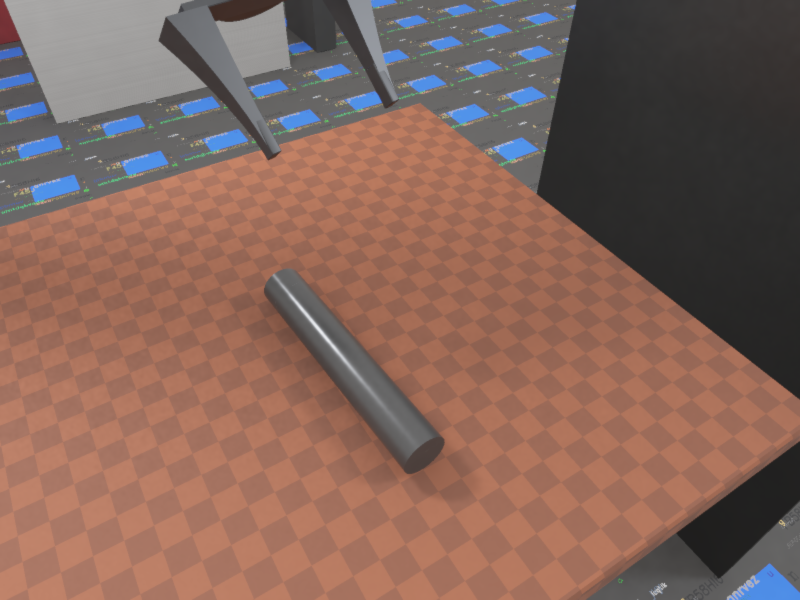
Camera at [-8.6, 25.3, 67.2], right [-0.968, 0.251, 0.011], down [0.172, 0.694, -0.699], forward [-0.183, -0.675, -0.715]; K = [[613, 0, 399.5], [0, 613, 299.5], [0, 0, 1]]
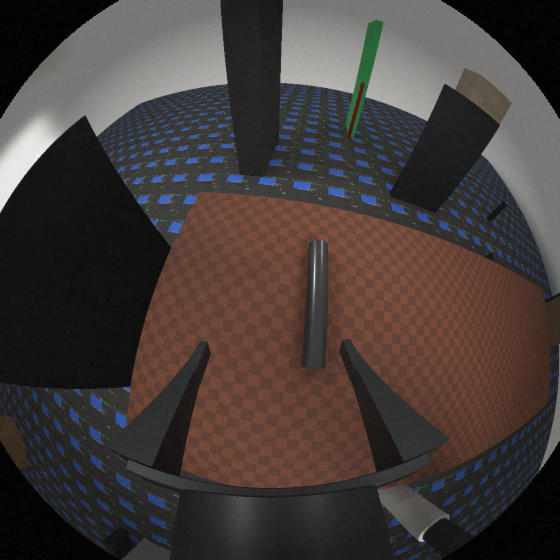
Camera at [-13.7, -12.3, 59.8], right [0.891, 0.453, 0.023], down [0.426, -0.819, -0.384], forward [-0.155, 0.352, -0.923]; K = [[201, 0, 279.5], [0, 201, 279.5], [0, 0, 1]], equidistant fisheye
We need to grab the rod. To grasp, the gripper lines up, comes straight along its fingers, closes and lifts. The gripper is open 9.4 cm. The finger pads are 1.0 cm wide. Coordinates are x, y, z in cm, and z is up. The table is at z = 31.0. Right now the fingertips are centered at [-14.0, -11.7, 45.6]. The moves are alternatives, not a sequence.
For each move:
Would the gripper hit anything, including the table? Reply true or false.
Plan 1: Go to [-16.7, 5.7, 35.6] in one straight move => false
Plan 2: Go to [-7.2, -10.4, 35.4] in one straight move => false
